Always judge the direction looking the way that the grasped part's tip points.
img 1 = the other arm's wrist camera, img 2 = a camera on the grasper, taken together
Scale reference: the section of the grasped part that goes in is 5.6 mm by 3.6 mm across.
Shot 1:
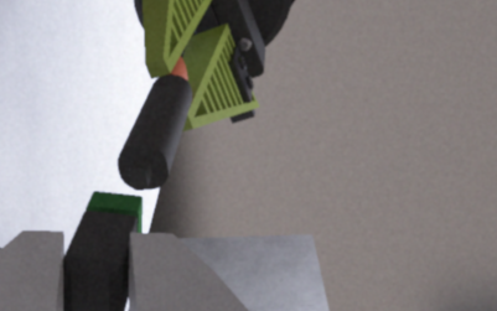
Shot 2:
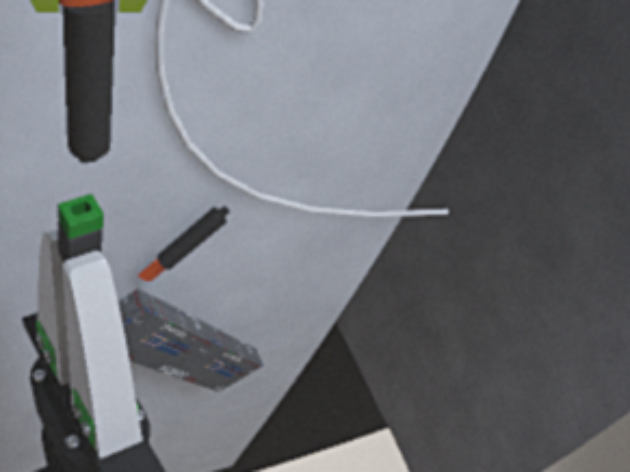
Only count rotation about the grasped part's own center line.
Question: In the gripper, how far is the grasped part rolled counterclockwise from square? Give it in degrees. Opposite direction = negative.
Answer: 14
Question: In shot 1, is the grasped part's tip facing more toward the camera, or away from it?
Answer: toward
